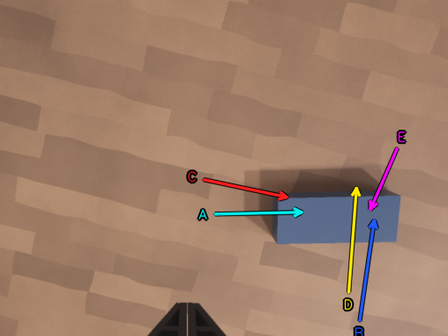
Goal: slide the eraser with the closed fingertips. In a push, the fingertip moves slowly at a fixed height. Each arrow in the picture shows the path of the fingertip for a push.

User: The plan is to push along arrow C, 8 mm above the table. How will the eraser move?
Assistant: It slides along with almost no turn.
